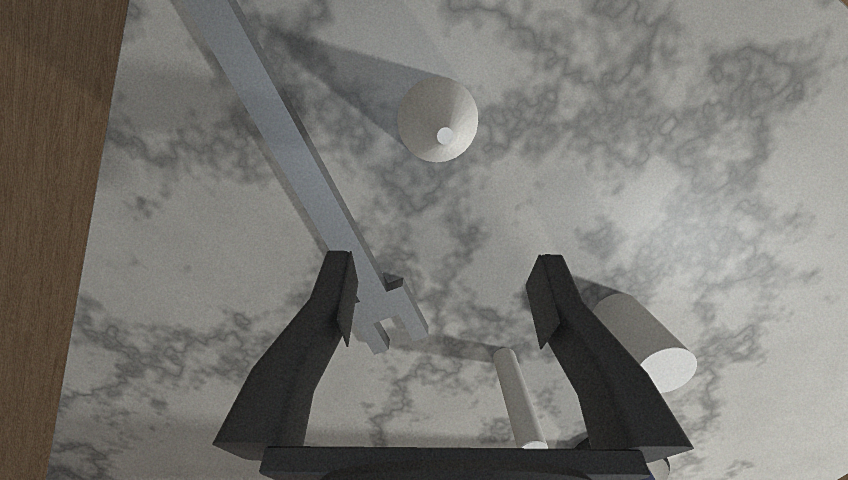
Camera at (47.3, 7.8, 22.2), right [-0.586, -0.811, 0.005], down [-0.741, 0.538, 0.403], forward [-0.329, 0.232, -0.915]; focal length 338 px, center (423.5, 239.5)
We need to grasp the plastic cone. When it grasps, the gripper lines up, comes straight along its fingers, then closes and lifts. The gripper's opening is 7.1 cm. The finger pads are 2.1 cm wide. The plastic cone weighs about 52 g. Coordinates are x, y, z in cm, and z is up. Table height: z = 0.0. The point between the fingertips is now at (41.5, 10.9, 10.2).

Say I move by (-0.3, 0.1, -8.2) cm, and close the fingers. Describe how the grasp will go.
The fingers miss it, and close on air.
